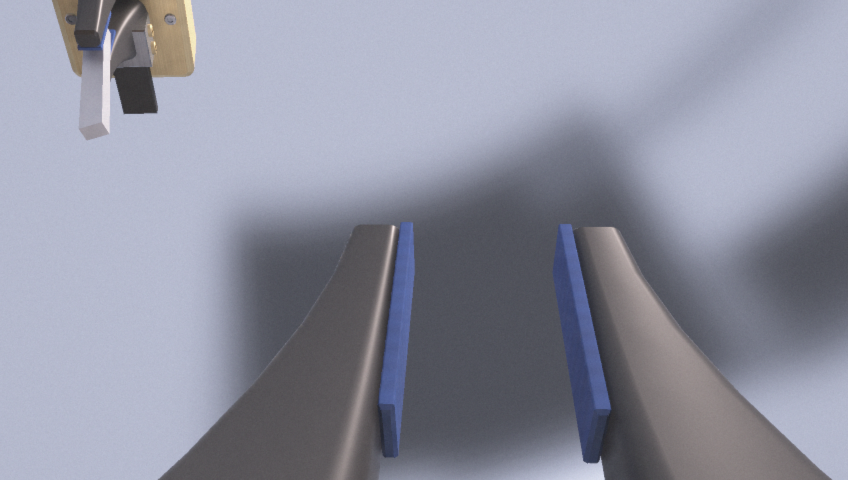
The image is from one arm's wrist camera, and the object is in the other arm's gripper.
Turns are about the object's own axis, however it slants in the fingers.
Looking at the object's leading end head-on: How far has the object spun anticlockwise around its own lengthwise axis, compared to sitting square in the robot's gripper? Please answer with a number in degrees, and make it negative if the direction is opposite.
14
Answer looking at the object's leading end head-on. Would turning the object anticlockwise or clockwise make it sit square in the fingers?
Clockwise
